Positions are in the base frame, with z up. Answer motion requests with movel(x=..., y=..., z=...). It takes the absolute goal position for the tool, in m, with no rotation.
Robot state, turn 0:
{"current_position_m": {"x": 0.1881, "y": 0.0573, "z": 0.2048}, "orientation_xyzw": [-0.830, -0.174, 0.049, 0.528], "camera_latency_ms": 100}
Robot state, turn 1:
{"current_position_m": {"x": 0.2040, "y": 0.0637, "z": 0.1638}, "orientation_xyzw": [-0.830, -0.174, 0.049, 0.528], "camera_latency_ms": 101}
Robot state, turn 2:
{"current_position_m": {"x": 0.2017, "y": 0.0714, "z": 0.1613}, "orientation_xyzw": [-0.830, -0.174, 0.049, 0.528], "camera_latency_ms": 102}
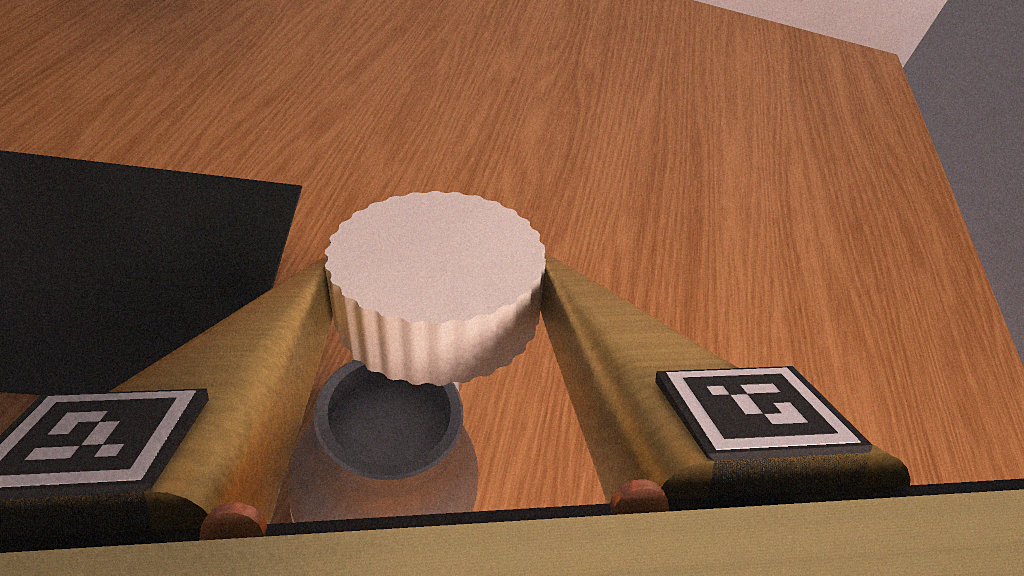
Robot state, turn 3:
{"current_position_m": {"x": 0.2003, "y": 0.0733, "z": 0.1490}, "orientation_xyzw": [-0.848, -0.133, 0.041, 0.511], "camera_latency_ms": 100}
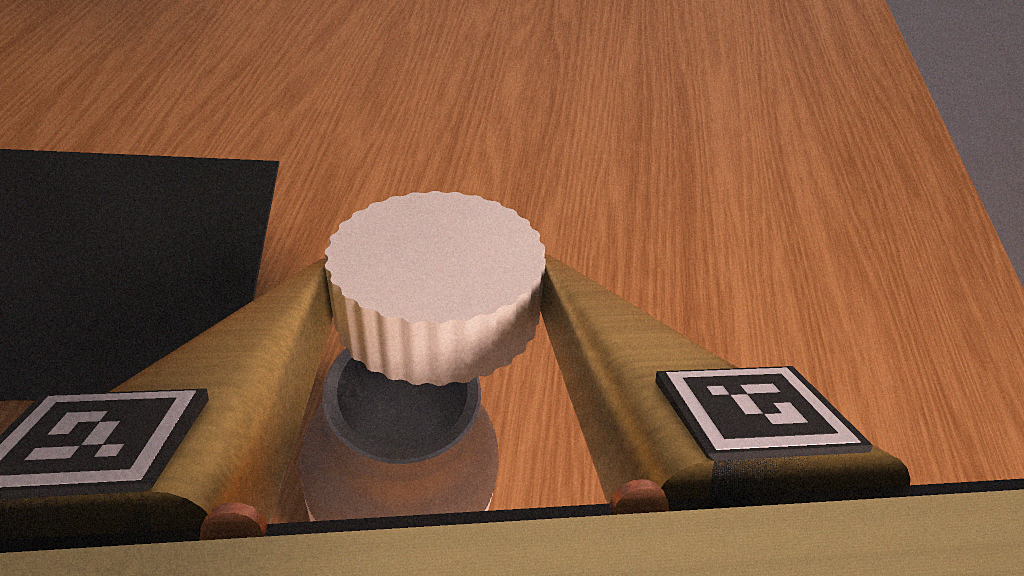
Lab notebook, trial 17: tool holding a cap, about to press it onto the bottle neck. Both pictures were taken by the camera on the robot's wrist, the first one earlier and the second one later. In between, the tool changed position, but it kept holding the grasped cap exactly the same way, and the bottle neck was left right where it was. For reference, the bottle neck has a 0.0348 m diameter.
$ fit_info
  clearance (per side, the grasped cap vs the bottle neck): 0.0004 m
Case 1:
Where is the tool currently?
{"x": 0.2003, "y": 0.0733, "z": 0.1490}

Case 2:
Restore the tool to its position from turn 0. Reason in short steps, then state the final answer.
Now at {"x": 0.2003, "y": 0.0733, "z": 0.1490}
Move by {"x": -0.0122, "y": -0.0160, "z": 0.0558}
x: 0.2003 - 0.0122 = 0.1881
y: 0.0733 - 0.0160 = 0.0573
z: 0.1490 + 0.0558 = 0.2048
Final answer: movel(x=0.1881, y=0.0573, z=0.2048)
